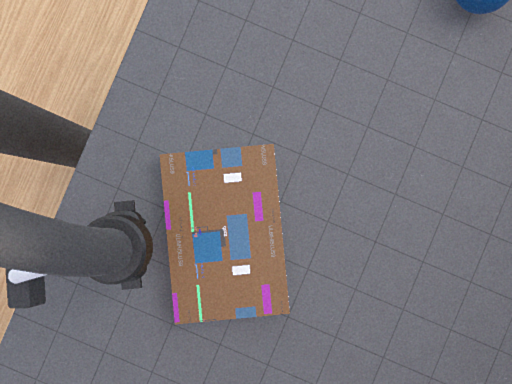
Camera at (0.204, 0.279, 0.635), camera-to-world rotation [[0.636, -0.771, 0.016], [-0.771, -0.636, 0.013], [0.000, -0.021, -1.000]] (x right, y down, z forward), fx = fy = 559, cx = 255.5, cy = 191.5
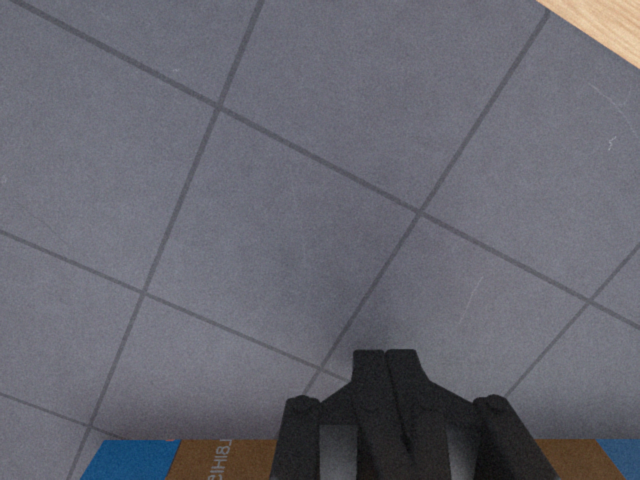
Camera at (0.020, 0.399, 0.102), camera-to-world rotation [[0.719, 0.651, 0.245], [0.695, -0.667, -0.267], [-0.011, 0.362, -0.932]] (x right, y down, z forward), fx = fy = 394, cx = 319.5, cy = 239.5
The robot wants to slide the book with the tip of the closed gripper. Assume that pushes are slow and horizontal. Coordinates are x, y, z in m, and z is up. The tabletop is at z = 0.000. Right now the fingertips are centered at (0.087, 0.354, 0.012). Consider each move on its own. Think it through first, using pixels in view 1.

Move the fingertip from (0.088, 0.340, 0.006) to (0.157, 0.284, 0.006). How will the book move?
Center of mass: (225, 233)
Path: (148, 248) to (226, 232)
The line of the push goes through the center of mass.
That leaves almost no lever to turn it.
Answer: It slides along with almost no turn.

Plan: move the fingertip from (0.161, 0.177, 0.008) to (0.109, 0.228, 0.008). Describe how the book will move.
Center of mass: (225, 233)
Path: (302, 291) to (237, 297)
Looking along the push, its line passes 0.073 m left of the center of mass.
Pushing on the left turns it clockwise.
Answer: It slides, and turns clockwise by about 30° (seen from above).

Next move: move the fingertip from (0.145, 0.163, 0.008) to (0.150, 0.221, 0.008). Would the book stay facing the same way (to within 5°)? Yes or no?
Center of mass: (225, 233)
Path: (302, 310) to (265, 273)
The line of the push goes through the center of mass.
The fingertip meets that side 50° from head-on, so it slides along it, and the force ends up left of the center of mass.
That turns it clockwise.
Answer: No

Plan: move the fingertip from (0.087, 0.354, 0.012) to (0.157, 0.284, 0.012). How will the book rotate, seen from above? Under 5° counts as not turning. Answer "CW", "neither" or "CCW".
Center of mass: (225, 233)
Path: (138, 241) to (226, 233)
The line of the push goes through the center of mass.
That leaves almost no lever to turn it.
Answer: neither
